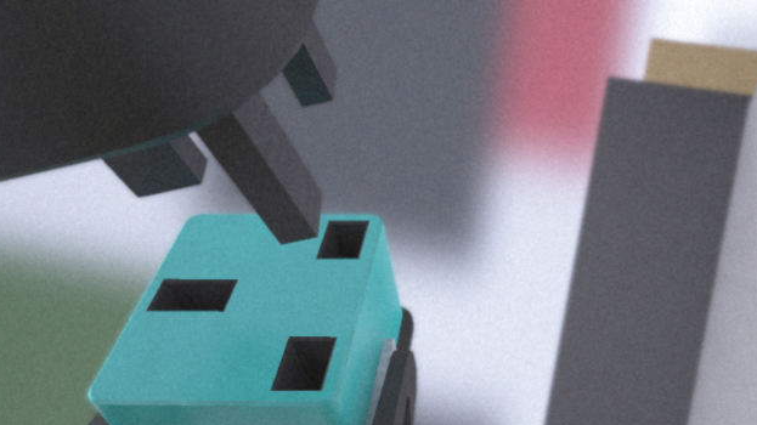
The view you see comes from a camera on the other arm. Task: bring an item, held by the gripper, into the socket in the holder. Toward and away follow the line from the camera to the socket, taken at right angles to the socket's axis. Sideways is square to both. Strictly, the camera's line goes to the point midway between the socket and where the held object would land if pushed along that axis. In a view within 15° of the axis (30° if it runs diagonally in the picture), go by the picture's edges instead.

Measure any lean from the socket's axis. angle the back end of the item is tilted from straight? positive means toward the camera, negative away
+2.5°
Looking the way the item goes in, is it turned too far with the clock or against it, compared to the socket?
Against it
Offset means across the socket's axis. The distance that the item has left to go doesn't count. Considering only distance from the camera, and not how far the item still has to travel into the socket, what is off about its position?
It is too far from the camera
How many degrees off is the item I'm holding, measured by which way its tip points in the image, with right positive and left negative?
13.4°
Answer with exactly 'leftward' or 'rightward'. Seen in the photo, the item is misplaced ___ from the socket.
rightward
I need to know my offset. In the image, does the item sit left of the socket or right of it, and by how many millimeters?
Right of it, 3.9 mm
